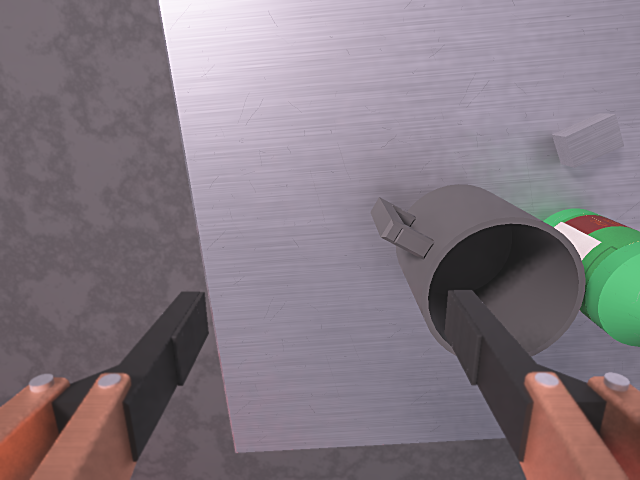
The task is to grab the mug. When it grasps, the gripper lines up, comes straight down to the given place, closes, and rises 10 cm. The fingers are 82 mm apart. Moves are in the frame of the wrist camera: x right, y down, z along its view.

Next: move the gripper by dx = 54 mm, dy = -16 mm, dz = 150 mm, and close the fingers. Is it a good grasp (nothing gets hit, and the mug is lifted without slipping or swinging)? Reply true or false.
true

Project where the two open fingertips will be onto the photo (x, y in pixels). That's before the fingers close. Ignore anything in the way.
(341, 252) and (460, 251)

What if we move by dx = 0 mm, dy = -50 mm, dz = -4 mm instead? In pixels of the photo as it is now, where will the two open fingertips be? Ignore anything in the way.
(204, 164) and (449, 162)

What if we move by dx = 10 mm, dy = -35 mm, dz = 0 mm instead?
(235, 211) and (474, 210)
